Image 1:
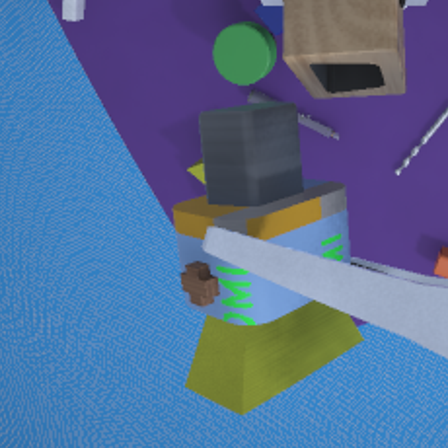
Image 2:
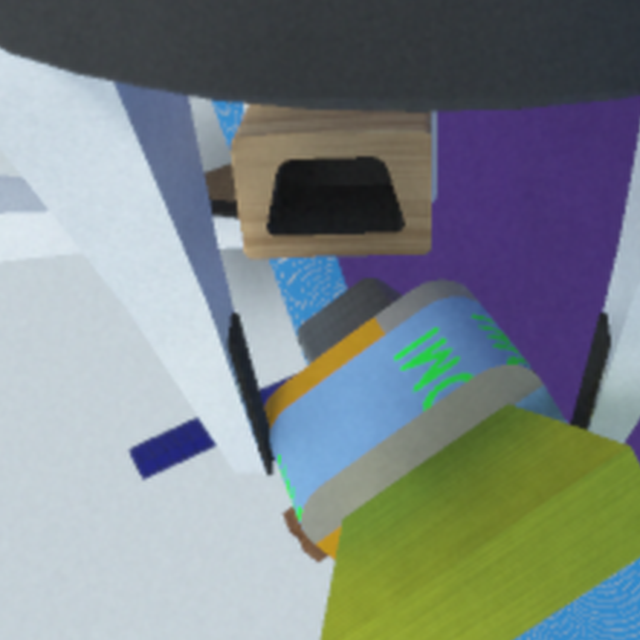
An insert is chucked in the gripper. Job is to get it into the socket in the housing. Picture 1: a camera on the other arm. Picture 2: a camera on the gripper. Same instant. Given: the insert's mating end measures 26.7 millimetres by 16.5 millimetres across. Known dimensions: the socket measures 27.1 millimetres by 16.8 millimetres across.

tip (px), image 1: (252, 106)
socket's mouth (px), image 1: (350, 77)
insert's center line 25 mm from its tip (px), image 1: (261, 197)
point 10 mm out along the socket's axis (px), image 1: (351, 115)
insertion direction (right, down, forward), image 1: [-0.01, -0.98, 0.20]
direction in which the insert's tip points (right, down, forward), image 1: [-0.07, -0.99, -0.14]
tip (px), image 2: (352, 325)
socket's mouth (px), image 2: (333, 196)
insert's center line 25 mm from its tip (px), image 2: (391, 392)
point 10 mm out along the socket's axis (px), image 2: (329, 219)
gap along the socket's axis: 6 mm
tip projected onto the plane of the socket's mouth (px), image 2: (353, 311)
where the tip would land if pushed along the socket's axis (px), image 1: (253, 86)
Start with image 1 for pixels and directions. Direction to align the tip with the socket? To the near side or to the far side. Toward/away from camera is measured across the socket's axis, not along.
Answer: near side
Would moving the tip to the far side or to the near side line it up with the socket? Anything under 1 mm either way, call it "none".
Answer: near side
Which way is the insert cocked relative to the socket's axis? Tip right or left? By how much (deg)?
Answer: 4° left
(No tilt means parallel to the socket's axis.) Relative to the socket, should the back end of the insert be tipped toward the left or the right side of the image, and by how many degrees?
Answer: Toward the left side, 4 degrees
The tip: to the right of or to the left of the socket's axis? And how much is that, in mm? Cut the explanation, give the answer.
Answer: 26 mm left
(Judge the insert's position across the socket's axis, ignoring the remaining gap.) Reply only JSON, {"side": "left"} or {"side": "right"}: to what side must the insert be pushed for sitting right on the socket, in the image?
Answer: {"side": "right"}
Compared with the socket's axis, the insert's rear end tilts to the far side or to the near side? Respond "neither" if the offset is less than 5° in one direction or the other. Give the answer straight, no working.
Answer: far side
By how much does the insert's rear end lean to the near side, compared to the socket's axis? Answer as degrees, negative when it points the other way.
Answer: -19
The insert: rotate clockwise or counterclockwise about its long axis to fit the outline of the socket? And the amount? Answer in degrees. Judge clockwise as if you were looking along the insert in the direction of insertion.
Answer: 30° clockwise
